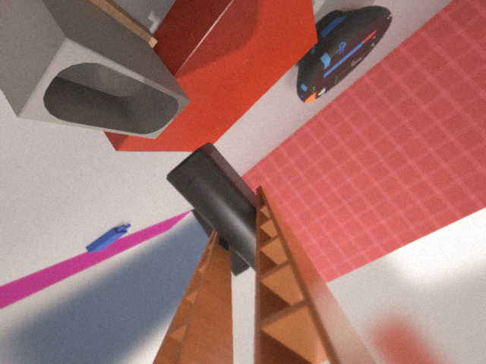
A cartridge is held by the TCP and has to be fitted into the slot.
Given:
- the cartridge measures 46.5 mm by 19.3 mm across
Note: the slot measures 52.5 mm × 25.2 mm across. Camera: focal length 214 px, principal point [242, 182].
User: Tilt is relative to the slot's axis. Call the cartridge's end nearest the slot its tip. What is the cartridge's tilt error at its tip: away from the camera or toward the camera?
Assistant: The tip is off by 19° toward the camera.
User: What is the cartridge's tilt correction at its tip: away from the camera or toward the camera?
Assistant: The tip needs 19° away from the camera.
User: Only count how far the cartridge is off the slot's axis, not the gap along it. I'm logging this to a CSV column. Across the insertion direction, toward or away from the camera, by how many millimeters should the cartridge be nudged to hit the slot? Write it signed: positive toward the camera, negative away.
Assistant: 17.0
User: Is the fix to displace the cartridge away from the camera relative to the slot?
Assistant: No
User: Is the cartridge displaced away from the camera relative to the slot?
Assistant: Yes
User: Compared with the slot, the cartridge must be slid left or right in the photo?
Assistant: Left
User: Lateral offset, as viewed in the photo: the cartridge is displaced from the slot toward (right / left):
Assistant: Right
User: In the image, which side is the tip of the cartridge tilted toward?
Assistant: Left
